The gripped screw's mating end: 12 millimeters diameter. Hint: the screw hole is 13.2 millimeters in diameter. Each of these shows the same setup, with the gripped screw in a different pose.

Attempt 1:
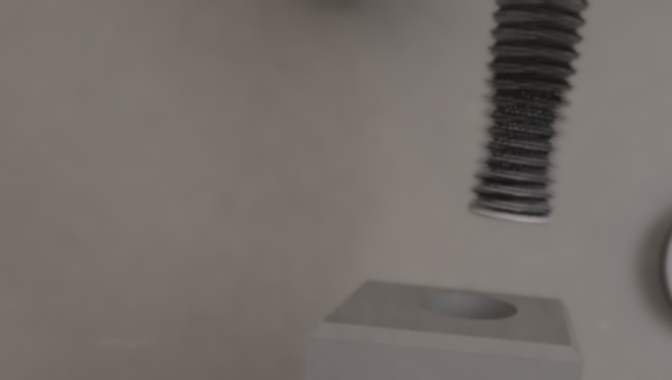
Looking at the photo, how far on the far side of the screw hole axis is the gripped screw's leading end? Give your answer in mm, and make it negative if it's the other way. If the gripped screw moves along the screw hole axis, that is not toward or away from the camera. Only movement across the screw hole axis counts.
4

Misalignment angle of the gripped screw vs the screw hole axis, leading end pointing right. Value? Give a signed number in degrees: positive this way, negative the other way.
-3

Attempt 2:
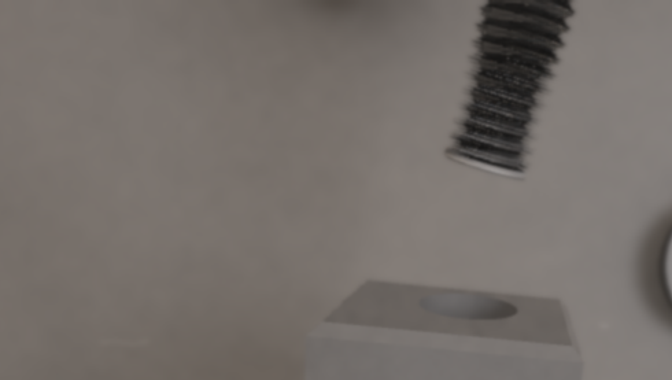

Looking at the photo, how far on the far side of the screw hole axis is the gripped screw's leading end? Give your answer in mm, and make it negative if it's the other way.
6

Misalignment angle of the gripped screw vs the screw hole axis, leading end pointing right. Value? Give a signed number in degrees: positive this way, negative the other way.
-10

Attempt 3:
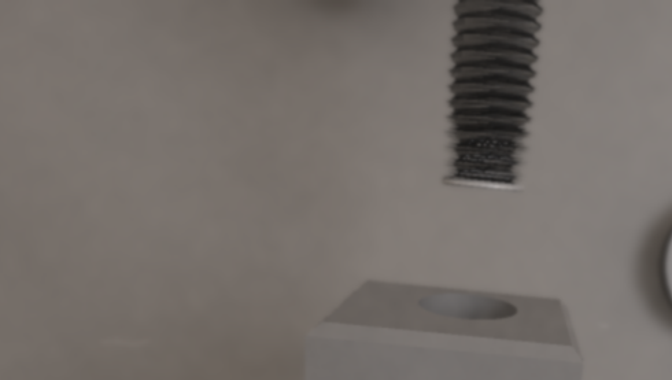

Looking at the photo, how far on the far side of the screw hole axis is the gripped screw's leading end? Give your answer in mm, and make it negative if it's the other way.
7

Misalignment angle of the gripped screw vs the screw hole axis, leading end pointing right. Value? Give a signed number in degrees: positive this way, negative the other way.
0

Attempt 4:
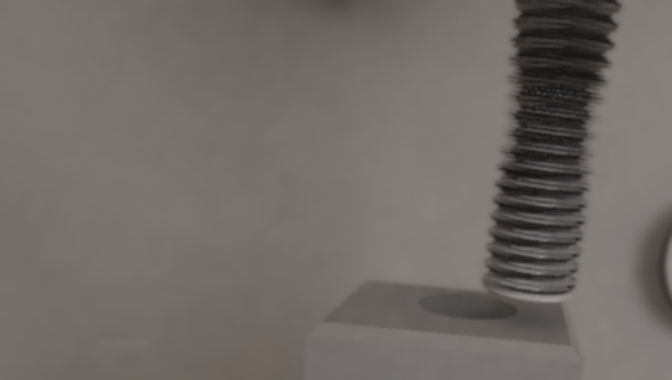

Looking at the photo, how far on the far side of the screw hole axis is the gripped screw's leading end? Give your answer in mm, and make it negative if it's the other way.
-5

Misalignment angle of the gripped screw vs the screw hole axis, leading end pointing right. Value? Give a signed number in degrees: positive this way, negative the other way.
-2

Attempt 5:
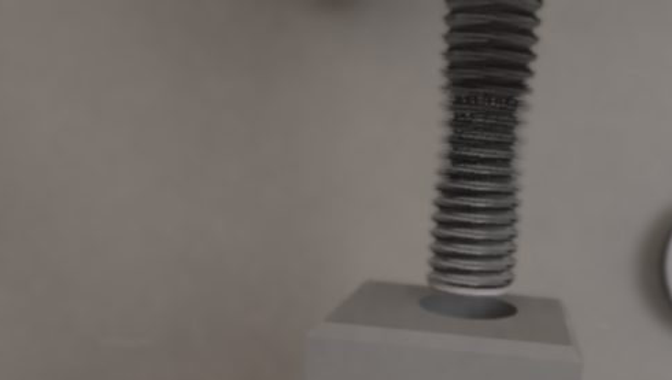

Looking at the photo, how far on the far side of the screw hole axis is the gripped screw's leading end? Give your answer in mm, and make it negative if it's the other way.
0

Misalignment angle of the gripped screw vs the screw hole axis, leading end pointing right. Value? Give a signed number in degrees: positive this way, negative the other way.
0

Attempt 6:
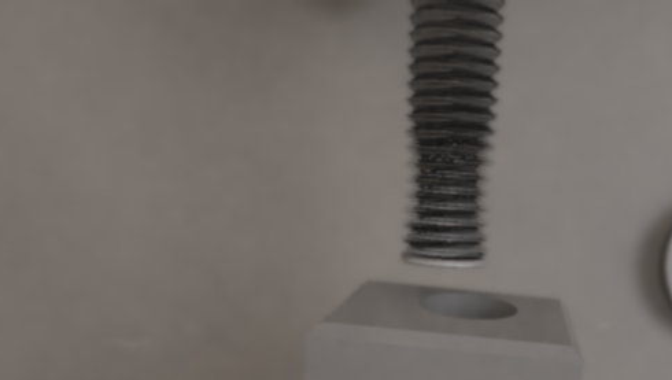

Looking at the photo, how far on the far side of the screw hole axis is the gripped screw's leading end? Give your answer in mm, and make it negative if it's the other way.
2

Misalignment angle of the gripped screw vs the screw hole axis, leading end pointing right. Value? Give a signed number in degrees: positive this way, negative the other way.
1

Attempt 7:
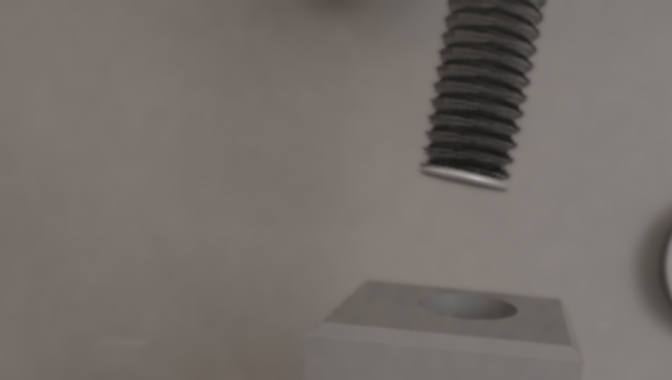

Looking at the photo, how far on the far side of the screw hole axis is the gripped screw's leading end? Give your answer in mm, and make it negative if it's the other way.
0

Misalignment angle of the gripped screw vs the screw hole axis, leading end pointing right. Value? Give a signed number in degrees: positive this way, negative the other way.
-6

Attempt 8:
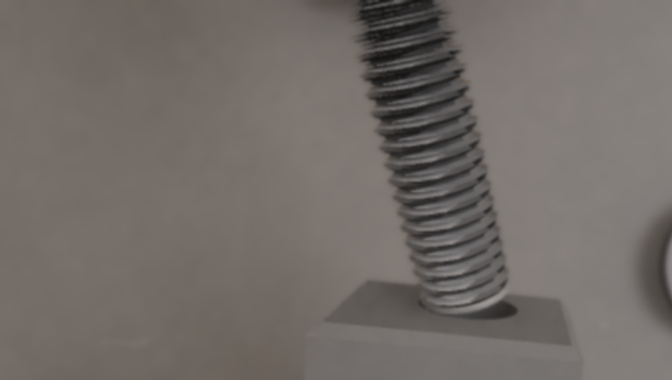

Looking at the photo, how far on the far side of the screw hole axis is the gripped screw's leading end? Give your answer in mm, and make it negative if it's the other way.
-2

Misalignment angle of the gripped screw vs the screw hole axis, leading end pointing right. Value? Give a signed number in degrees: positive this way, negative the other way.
16
